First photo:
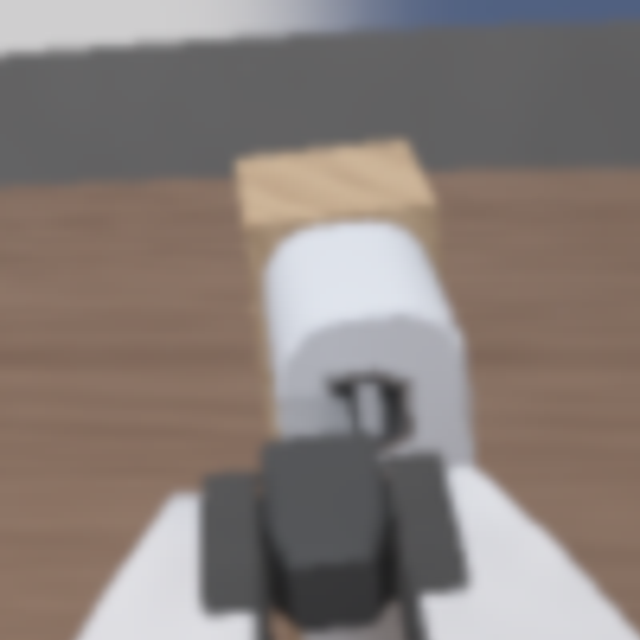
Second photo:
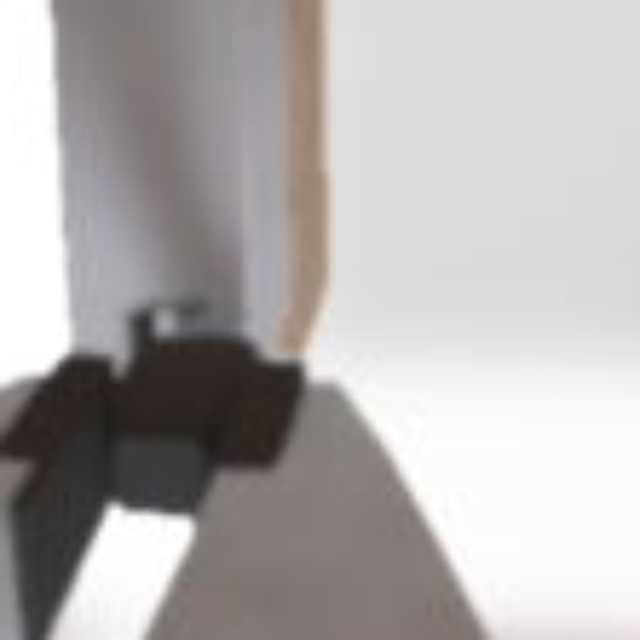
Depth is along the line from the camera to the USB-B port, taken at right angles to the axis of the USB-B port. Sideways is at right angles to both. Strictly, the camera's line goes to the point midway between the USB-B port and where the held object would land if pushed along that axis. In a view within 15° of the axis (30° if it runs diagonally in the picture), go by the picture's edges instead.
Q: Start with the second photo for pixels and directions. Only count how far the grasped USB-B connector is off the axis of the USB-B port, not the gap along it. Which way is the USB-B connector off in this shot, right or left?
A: It's off to the right.
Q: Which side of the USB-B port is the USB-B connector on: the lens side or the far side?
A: the lens side
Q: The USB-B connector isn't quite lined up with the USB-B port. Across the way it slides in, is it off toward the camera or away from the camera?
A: toward
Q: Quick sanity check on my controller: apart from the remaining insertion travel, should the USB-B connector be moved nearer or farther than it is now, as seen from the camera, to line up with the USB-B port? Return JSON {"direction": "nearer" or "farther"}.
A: {"direction": "farther"}
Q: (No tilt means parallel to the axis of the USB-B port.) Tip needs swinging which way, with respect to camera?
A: Toward the camera.
